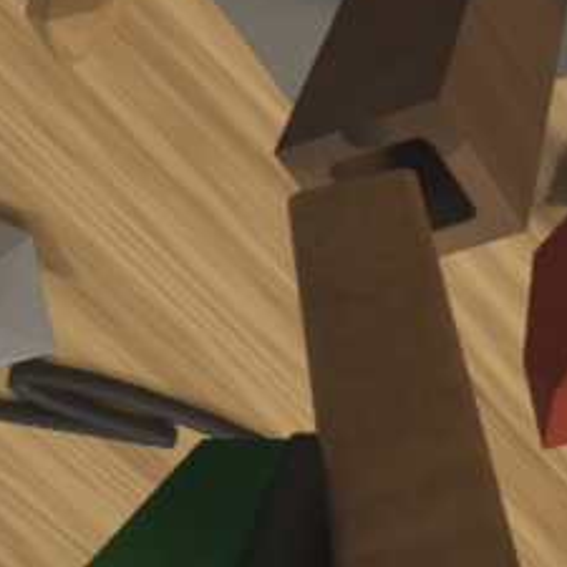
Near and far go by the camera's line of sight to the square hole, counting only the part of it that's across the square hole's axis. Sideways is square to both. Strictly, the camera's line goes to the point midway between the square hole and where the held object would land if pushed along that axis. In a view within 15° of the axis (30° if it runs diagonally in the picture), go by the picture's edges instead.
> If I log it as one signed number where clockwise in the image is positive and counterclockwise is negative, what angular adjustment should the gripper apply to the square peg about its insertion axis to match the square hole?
-23°
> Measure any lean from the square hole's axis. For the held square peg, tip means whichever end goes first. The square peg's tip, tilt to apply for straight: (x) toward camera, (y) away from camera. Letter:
x
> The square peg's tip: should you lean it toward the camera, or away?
toward
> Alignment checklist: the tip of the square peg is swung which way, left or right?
left
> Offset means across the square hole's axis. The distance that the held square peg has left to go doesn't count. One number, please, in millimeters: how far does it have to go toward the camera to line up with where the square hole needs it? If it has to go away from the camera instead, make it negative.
-5.0 mm
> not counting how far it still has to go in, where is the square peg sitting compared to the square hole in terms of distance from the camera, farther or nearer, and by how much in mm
nearer, 5.0 mm
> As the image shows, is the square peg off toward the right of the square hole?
No
